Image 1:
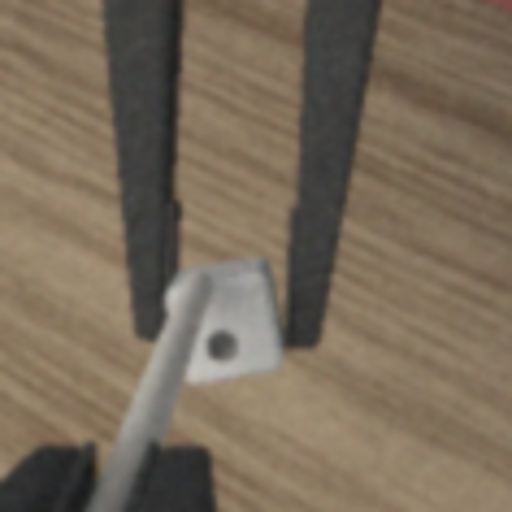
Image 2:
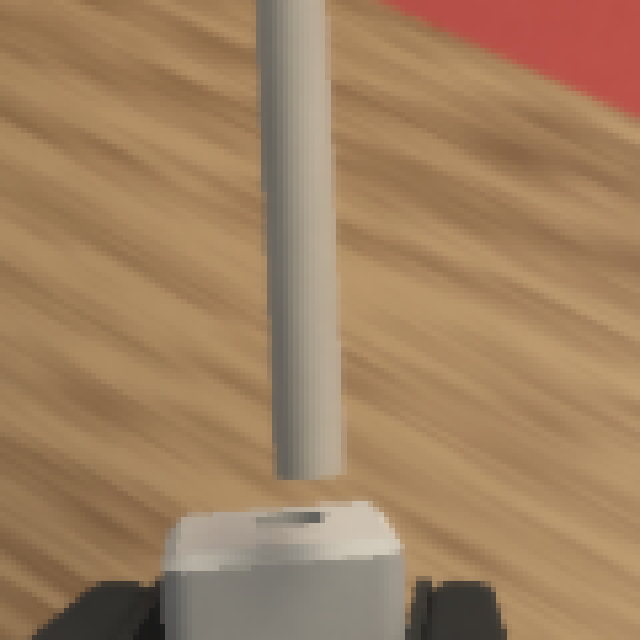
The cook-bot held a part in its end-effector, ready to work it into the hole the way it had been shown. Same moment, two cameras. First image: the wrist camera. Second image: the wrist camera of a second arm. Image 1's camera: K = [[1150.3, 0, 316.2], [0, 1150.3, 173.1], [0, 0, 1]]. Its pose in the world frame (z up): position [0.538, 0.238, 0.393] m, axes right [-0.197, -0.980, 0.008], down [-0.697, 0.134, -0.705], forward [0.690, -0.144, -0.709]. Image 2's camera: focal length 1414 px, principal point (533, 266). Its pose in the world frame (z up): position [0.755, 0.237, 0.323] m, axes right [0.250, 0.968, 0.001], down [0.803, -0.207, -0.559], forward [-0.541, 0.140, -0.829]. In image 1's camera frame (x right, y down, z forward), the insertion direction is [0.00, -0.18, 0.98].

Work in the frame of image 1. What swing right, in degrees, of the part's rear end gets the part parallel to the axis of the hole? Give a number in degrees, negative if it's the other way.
0
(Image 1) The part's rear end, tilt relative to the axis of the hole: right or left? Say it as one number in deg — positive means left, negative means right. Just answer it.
0
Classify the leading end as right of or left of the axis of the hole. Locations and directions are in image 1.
left
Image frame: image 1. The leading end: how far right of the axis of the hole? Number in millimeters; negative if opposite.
-8.7
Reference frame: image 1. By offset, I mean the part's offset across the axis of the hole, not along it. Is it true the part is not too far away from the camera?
Yes
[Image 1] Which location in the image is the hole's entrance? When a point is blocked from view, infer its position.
(222, 347)
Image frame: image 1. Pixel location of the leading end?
(198, 286)
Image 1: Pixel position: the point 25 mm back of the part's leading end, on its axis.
(185, 322)
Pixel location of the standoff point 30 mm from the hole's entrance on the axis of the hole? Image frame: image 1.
(209, 397)
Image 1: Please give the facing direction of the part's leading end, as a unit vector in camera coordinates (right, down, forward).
[0.00, -0.18, 0.98]
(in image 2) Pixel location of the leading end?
(310, 473)
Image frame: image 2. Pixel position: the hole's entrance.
(290, 519)
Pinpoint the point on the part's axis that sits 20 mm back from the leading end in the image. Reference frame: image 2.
(301, 257)
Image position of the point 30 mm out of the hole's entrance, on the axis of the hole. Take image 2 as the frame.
(278, 229)
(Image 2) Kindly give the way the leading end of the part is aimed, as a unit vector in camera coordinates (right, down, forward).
[0.04, 1.00, 0.02]
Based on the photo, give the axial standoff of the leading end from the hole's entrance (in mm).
7.1
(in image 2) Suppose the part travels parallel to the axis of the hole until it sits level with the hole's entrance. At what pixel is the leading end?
(313, 550)
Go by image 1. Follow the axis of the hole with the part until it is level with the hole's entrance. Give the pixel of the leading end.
(201, 277)
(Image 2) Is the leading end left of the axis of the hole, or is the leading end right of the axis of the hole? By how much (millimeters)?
2.1 mm right
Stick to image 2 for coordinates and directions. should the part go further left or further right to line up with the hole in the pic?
further left
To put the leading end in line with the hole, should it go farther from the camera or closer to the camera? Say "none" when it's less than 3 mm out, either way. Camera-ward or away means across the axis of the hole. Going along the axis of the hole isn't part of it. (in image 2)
farther
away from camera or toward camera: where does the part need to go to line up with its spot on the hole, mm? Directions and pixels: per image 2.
away from camera, 16.2 mm
